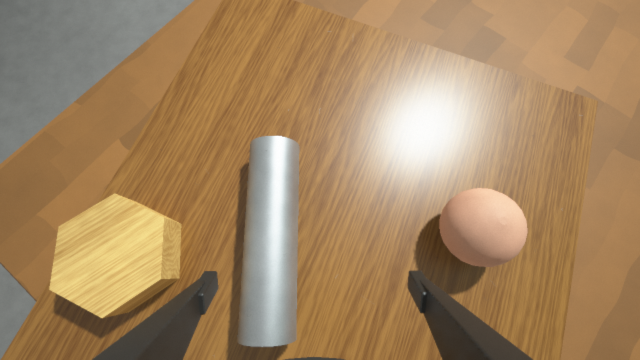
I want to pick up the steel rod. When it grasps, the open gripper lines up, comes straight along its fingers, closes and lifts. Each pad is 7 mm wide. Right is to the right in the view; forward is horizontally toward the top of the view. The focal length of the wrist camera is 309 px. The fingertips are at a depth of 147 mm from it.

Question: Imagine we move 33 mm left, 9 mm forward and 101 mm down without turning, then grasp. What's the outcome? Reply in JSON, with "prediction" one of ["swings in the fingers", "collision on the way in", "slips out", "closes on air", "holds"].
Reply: {"prediction": "swings in the fingers"}
